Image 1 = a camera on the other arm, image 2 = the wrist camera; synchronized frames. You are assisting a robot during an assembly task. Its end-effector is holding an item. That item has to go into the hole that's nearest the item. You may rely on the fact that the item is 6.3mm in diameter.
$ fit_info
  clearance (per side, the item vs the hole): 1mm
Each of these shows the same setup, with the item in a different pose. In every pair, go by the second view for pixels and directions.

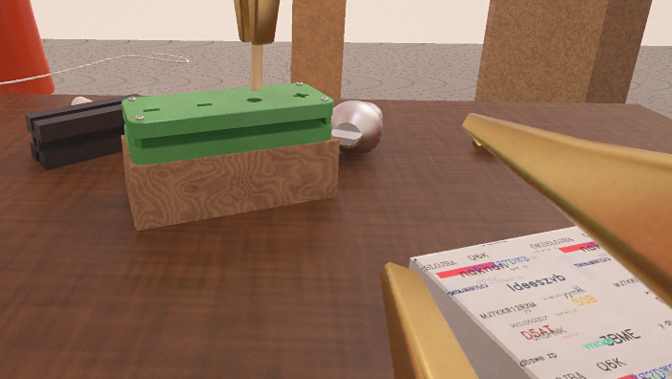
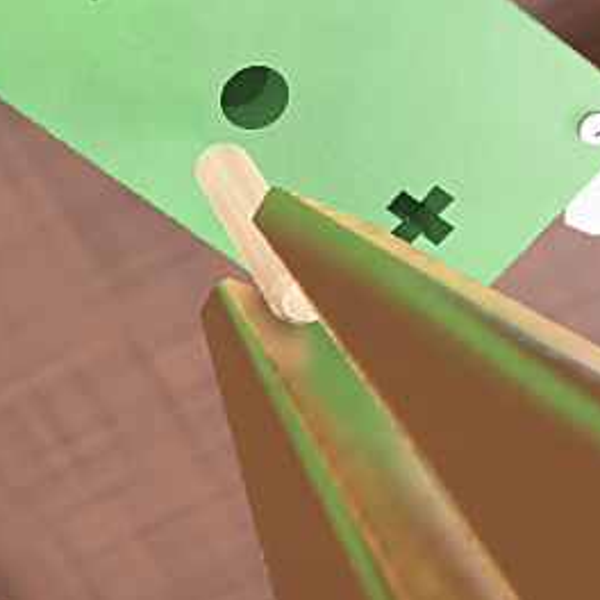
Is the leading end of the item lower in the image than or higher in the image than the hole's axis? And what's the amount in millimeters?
5.4 mm lower

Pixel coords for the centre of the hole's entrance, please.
(254, 97)

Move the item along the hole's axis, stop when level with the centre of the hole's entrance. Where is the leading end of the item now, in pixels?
(202, 139)

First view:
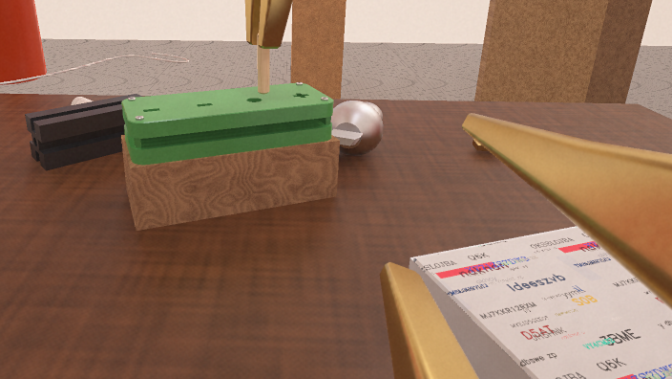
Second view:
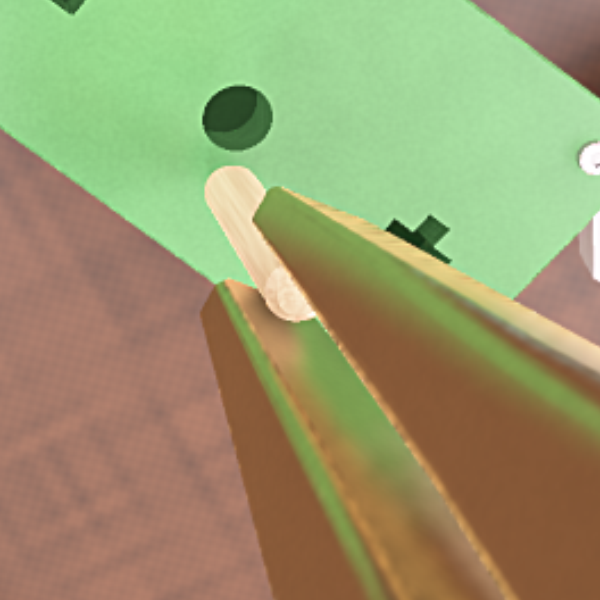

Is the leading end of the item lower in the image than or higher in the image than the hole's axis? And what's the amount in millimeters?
7.0 mm lower

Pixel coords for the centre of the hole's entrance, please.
(237, 118)

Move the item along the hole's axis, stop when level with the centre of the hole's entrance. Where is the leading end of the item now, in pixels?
(220, 173)

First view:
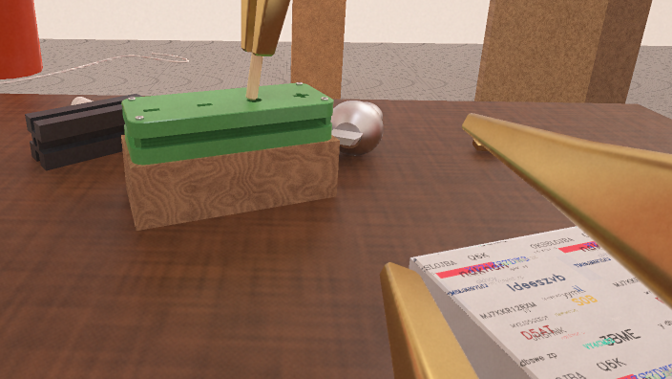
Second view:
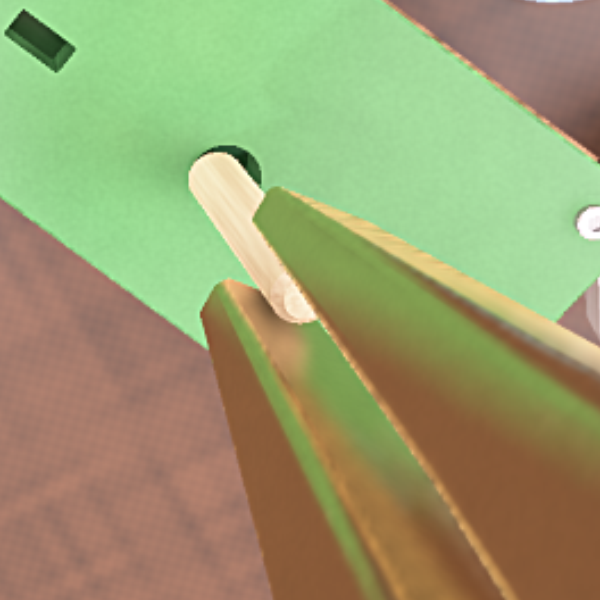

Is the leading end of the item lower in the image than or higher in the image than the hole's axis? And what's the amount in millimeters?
0.7 mm higher

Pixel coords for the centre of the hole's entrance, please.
(225, 178)

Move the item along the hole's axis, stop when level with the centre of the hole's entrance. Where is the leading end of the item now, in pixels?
(211, 172)

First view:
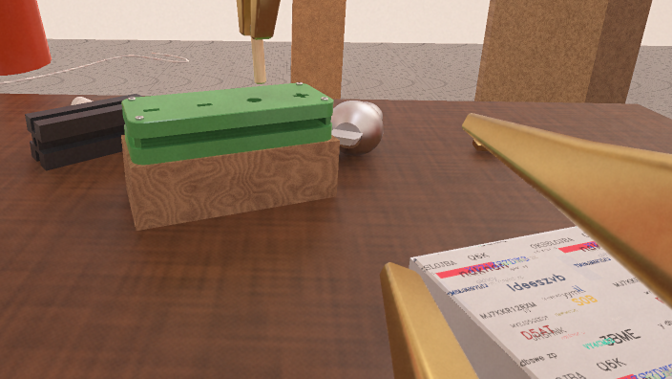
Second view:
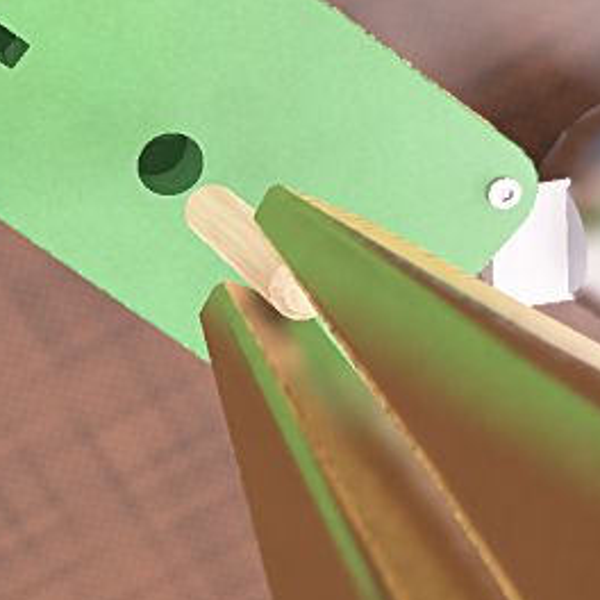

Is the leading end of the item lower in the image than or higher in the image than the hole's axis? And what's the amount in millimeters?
2.5 mm lower

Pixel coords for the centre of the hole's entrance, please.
(170, 164)

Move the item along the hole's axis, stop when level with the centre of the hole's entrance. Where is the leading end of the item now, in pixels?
(188, 183)
